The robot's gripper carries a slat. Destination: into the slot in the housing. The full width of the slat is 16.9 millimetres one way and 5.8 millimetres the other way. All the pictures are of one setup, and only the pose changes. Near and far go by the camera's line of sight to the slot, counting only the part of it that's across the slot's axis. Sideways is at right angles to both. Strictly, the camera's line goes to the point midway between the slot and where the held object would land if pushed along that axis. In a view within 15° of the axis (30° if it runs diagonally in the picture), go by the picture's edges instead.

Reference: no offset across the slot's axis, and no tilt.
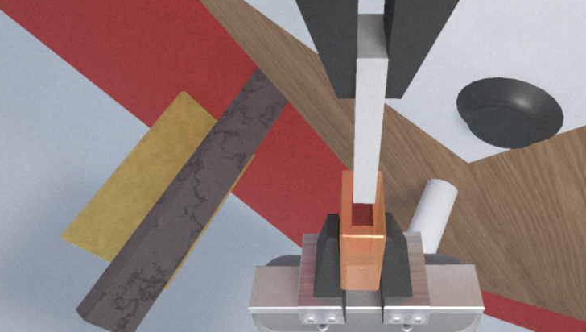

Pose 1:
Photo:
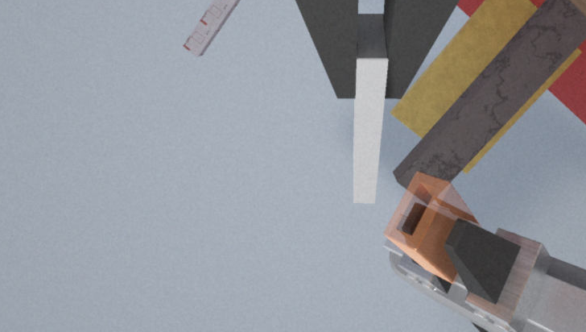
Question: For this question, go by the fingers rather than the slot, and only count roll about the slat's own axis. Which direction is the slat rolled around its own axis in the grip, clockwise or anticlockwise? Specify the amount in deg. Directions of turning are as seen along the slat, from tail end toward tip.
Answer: 0°

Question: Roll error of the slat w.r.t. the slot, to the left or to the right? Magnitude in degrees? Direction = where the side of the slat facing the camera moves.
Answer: Right, 36°

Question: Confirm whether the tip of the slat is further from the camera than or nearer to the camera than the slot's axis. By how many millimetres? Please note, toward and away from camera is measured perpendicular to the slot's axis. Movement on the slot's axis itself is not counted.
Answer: Further, 3.8 mm

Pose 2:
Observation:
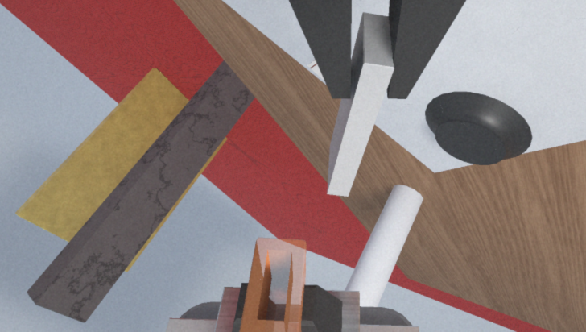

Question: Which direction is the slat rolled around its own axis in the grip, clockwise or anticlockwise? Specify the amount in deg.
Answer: 0°

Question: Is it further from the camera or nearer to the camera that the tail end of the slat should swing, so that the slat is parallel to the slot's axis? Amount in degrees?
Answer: Further, 3°

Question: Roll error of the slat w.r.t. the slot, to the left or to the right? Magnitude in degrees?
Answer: 0°

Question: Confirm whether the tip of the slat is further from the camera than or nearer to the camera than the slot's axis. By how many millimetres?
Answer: Further, 30.6 mm

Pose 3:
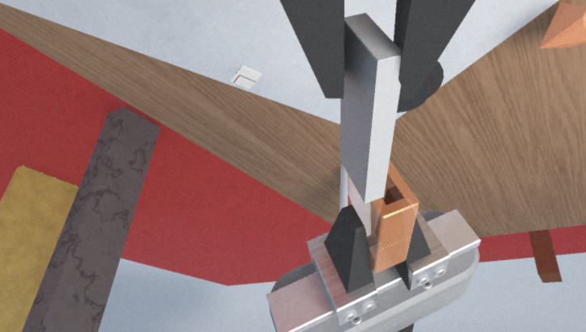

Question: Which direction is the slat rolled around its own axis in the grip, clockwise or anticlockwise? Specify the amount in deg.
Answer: Anticlockwise, 25°

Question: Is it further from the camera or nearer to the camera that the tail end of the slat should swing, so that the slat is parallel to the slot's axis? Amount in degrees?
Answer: 0°

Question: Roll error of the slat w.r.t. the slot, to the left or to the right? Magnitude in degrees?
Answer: Left, 1°

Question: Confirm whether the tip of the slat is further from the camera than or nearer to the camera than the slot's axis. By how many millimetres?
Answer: Nearer, 8.0 mm

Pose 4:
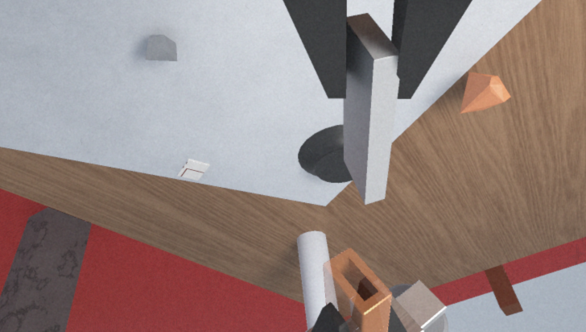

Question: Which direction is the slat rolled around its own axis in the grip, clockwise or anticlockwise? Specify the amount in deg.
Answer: Anticlockwise, 21°

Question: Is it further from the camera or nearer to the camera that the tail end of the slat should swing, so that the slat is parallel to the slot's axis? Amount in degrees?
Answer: Further, 8°

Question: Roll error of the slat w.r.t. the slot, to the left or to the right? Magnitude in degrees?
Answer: Left, 17°

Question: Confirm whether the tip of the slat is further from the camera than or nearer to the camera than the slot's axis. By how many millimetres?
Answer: Further, 1.2 mm

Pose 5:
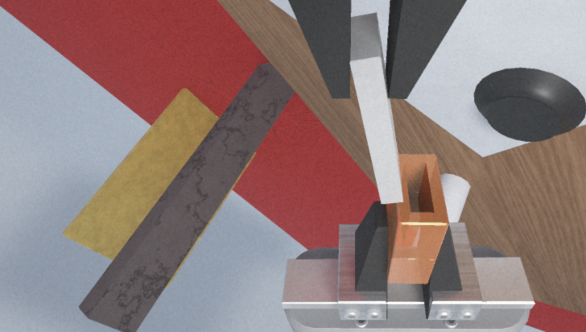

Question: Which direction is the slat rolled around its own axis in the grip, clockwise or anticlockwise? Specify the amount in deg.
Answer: 0°

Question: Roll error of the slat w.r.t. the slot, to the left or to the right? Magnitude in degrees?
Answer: 0°

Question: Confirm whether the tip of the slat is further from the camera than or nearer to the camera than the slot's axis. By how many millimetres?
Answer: 0.0 mm

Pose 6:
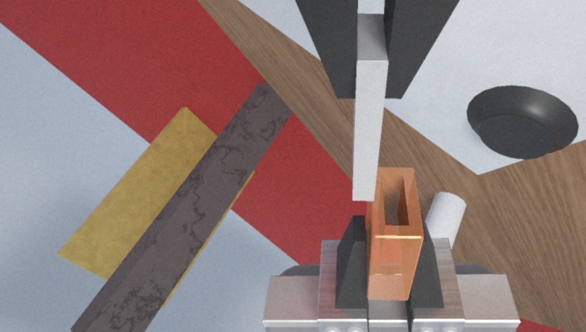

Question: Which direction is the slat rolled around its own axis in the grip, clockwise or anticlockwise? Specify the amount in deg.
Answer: 0°

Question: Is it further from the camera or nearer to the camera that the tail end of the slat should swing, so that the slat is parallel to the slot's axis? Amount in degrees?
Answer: Further, 4°

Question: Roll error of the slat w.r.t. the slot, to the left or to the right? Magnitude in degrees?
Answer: 0°

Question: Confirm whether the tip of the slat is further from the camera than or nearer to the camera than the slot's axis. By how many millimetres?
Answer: Further, 5.3 mm

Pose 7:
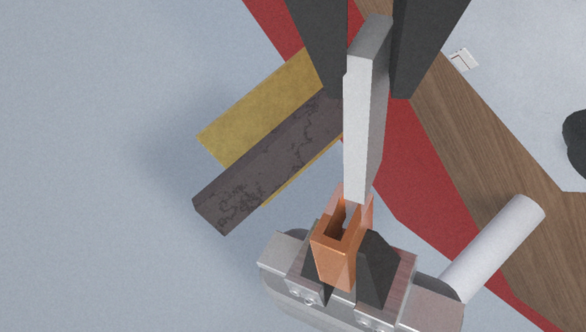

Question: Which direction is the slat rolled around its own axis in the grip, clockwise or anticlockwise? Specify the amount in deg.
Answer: Clockwise, 19°

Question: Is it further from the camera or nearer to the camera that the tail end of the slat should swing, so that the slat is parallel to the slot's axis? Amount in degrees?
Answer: Nearer, 5°

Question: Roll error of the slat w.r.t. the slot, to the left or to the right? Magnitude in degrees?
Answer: Right, 4°

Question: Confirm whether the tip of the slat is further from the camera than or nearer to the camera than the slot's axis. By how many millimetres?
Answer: Nearer, 1.0 mm
